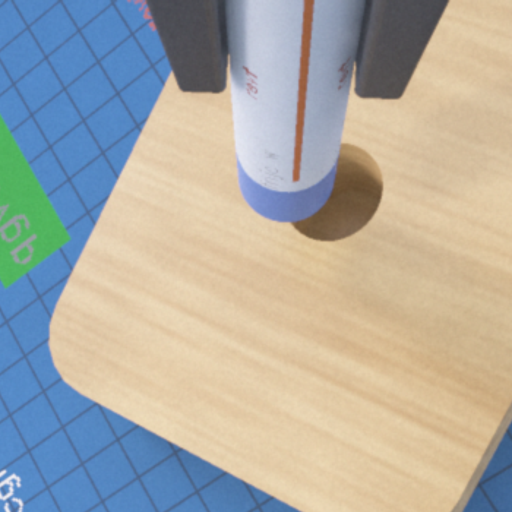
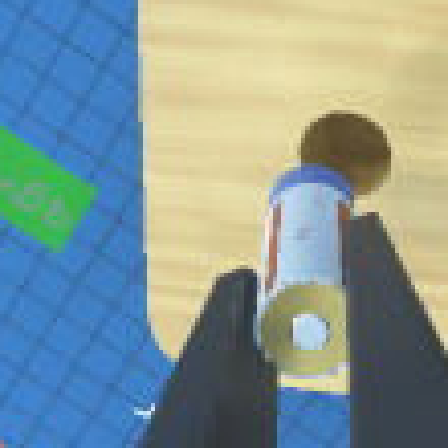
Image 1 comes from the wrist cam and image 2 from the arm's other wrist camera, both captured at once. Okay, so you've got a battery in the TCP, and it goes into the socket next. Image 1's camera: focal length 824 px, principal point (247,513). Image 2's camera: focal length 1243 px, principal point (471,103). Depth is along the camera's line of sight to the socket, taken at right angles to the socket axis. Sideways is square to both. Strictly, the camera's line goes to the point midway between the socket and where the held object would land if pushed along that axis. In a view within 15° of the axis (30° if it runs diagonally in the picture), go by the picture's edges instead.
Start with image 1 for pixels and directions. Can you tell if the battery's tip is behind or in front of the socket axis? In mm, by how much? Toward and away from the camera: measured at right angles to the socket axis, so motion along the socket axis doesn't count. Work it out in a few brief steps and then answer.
Image 1: leading end at (286,176), socket at (332,192)
Image 2: leading end at (311,205), socket at (345,155)
Let g be the gap along the axis, d the offset away from image 1's camera, and s the offset to the right in image 1
s ≈ -5.4 mm
In image 1 it looks 4.9 mm out along the axis: 0.46 g + 0.89 d + 0.04 s = 4.9
In image 2 it looks 9.9 mm out along the axis: 0.42 g - 0.18 d - 0.89 s = 9.9
Solving: g = 11.9 mm, d = -0.4 mm
Final answer: in front, 0.4 mm
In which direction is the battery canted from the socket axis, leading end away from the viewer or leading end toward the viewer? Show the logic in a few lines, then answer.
Leading end at (286,176)
30 mm back along its center line: (292,53)
If it were straight, that would be at (223,53)
The difference has a component of 28.7 px toward the viewer
At about 7.87 px/mm, that's 28.7 / 7.87 = 3.6 mm
Its back end leans asin(3.6 / 30) = 7° that way, so its leading end points away from the viewer
Final answer: away
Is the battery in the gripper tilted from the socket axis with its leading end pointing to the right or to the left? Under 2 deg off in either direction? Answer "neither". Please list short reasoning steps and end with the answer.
Leading end at (286,176)
30 mm back along its center line: (292,53)
If it were straight, that would be at (223,53)
The difference has a component of 62.9 px to the right
At about 9.14 px/mm, that's 62.9 / 9.14 = 6.9 mm
Its back end leans asin(6.9 / 30) = 13° that way, so its leading end points to the left
Final answer: left
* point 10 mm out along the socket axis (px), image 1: (320,162)
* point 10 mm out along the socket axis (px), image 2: (332,177)
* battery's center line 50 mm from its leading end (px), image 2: (310,329)
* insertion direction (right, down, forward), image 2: [0.13, -0.32, 0.94]
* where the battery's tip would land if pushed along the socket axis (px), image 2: (328,177)
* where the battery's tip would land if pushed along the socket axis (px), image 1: (303,210)
